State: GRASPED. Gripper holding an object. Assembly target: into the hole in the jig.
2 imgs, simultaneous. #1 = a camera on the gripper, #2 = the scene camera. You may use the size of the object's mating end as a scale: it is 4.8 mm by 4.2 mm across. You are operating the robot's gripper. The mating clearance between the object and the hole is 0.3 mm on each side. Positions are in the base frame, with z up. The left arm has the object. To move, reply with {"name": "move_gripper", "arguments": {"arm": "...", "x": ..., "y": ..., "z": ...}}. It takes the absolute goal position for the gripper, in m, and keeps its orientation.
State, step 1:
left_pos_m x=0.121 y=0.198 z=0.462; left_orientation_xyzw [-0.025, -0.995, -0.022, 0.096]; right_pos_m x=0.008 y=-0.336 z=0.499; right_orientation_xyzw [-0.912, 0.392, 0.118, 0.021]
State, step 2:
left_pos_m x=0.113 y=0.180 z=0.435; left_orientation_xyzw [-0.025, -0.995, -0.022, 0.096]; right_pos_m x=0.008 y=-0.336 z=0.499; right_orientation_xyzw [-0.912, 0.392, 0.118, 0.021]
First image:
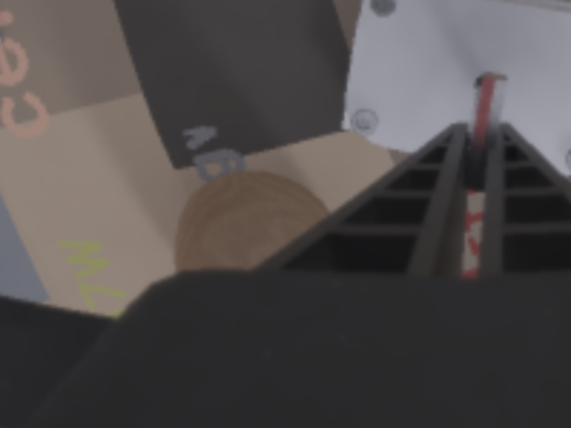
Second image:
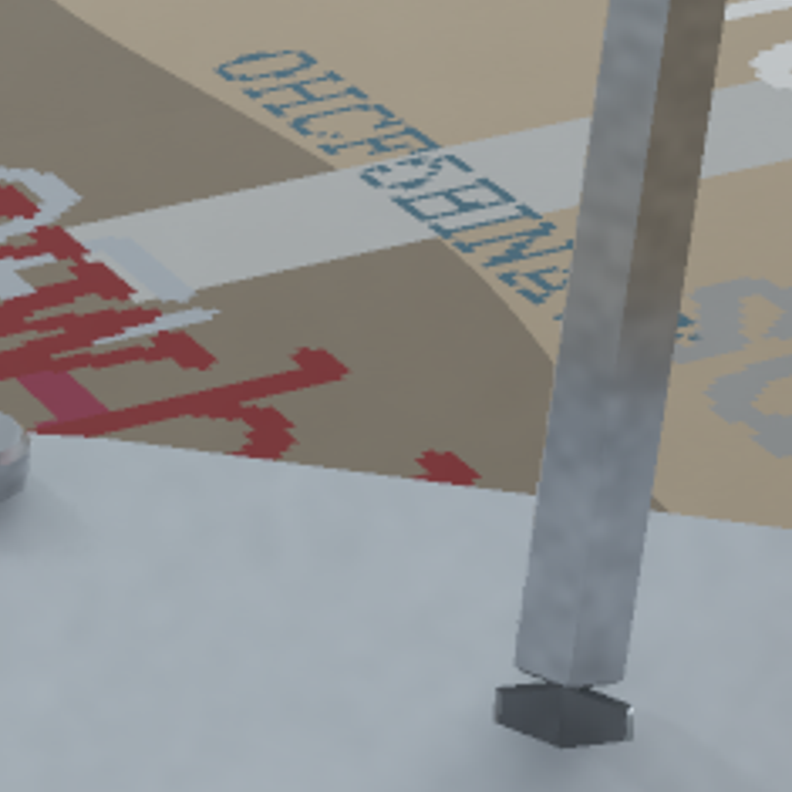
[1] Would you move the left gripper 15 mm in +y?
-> {"name": "move_gripper", "arguments": {"arm": "left", "x": 0.113, "y": 0.195, "z": 0.435}}

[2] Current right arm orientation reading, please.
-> [-0.912, 0.392, 0.118, 0.021]

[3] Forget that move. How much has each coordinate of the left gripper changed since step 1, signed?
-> x=-0.008 y=-0.018 z=-0.027
